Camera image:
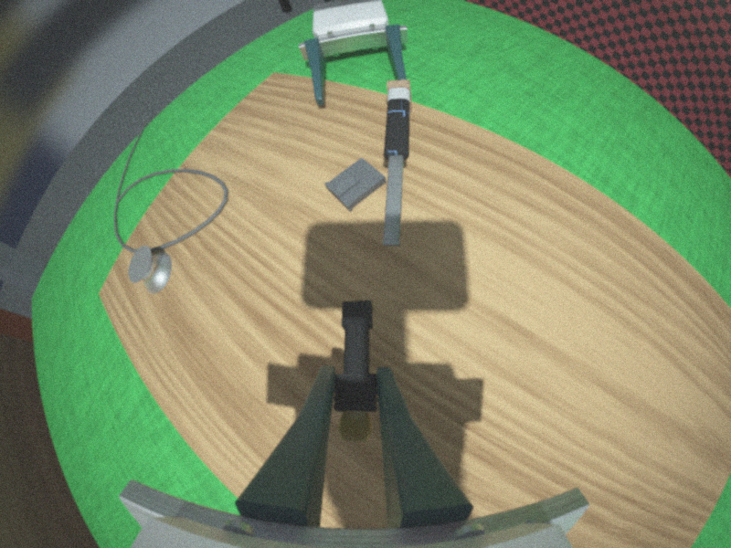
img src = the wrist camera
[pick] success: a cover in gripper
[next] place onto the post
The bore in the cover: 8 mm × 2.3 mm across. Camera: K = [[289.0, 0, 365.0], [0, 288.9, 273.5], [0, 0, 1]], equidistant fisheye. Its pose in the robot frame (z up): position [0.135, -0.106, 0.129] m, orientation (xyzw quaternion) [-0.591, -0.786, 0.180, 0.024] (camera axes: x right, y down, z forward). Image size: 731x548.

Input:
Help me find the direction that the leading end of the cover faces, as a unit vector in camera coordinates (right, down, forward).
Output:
[0.01, -0.86, 0.52]
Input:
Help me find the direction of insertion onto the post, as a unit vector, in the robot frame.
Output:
[-0.98, -0.21, 0.00]
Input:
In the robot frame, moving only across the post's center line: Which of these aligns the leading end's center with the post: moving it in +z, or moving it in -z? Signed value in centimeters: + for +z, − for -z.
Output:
-0.04
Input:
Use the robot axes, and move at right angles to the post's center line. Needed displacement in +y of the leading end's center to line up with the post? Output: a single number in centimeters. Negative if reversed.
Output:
1.14
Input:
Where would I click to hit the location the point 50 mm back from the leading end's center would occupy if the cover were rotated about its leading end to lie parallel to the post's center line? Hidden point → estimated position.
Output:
[345, 428]
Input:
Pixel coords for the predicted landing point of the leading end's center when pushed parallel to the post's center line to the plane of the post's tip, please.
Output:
[363, 244]
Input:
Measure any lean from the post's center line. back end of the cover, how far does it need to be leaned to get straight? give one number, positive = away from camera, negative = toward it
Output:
+14°
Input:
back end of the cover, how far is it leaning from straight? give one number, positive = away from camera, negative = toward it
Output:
-14°
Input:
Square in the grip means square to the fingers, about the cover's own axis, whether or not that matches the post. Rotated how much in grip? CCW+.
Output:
+11°
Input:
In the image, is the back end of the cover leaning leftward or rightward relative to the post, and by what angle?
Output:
Rightward, 5°
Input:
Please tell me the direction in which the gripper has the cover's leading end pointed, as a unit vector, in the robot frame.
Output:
[-0.92, -0.33, -0.22]
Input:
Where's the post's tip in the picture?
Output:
[391, 245]
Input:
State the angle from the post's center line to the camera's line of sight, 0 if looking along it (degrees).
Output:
67°
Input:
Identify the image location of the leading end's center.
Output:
[357, 303]
